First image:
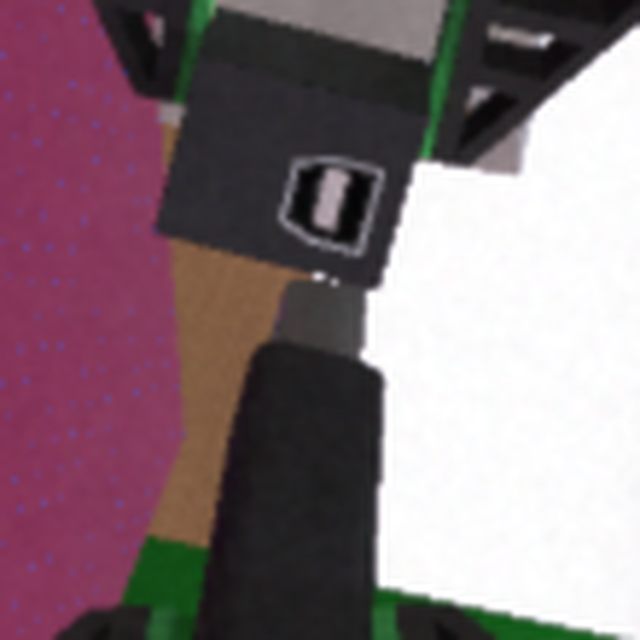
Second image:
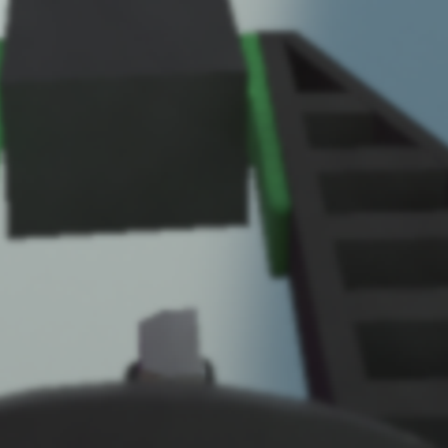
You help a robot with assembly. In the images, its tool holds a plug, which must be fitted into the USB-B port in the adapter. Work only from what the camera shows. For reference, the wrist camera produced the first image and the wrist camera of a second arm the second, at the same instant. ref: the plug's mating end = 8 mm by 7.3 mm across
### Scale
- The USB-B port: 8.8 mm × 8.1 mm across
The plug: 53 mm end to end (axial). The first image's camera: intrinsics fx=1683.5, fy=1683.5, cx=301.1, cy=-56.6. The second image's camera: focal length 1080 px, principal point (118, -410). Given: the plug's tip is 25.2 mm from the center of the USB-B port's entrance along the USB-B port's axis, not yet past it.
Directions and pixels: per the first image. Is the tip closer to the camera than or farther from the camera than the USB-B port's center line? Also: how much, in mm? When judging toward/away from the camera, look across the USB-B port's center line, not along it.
closer, 0.1 mm
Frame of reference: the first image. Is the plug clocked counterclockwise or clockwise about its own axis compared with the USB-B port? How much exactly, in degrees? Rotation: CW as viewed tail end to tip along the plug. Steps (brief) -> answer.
Across its tip, its midline runs from (279, 303) to (358, 323)
Matched to the USB-B port, that would run from (279, 303) to (358, 323)
So it's rolled about 0°
Answer: 0 deg
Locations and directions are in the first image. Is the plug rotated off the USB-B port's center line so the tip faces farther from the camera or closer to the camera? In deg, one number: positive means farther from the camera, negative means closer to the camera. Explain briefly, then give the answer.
If it were straight, the plug would be seen about 27° from end-on
It's seen about 39° from end-on
Its tail end leans 39 - 27 = 12° farther from the camera, so its tip points closer to the camera
Answer: -12
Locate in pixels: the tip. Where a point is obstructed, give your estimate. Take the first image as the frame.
(319, 313)
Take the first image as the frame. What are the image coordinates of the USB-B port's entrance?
(329, 202)
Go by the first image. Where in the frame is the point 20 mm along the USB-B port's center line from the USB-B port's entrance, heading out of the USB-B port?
(319, 287)
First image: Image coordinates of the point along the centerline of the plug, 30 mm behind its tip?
(288, 572)
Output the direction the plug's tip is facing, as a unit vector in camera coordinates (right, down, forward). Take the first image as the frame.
[0.09, -0.44, 0.90]
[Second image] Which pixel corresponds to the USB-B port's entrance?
(164, 152)
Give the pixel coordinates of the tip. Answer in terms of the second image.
(169, 342)
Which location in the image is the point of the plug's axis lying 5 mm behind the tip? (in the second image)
(170, 370)
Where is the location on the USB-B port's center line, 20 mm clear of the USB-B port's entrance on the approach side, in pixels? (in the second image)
(166, 304)
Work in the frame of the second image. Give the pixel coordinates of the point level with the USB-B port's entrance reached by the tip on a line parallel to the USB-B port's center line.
(166, 153)
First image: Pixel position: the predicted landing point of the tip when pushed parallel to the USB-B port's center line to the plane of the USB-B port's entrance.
(332, 201)
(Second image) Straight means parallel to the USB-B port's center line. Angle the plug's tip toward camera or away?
away
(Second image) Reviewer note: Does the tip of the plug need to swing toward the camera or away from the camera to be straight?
The tip needs to swing 12° away from the camera.
